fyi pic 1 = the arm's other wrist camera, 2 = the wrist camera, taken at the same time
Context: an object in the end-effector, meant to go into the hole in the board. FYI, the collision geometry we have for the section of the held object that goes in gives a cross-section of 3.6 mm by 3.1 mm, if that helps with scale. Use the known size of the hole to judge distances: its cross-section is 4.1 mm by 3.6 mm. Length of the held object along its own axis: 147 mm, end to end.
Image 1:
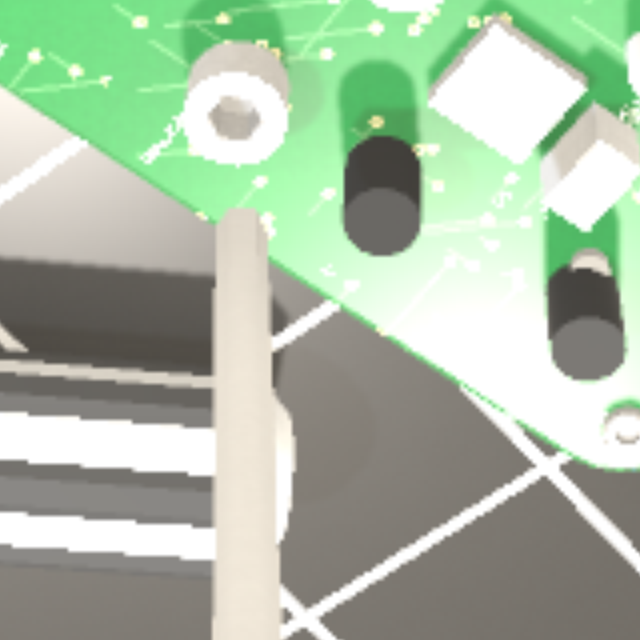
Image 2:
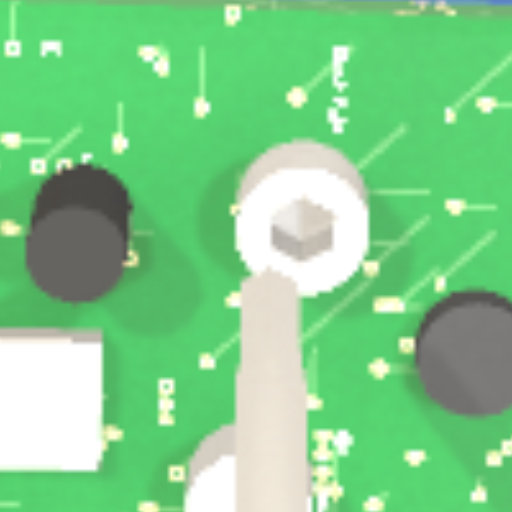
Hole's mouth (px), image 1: [234, 119]
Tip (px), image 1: [241, 227]
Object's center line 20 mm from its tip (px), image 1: [243, 358]
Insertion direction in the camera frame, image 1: [0.05, -0.41, 0.91]
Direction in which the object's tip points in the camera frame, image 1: [-0.01, -0.31, 0.95]
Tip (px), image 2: [269, 294]
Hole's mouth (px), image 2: [302, 231]
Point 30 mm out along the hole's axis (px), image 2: [306, 424]
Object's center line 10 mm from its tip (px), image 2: [270, 381]
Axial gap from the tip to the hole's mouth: 0.0128 m
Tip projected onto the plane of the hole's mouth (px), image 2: [270, 220]
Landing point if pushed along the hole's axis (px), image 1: [250, 139]
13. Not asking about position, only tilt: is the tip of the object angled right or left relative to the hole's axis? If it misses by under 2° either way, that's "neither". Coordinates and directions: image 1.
Left
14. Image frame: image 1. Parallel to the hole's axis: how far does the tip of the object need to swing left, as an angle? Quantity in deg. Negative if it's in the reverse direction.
-3
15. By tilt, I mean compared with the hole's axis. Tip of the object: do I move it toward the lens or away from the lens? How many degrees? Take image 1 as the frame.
Toward the lens, 6°
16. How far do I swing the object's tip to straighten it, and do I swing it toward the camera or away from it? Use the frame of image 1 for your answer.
6°, toward the camera
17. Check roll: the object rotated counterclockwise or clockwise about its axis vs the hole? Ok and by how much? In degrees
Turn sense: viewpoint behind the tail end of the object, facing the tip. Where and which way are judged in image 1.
2° counterclockwise
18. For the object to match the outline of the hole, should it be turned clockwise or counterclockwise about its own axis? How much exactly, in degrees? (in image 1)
2° clockwise
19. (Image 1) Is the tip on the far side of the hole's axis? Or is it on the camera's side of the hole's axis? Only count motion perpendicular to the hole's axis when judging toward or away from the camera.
Far side
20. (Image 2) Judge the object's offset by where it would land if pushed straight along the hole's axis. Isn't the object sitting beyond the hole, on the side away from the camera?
No
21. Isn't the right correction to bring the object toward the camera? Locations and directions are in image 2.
No
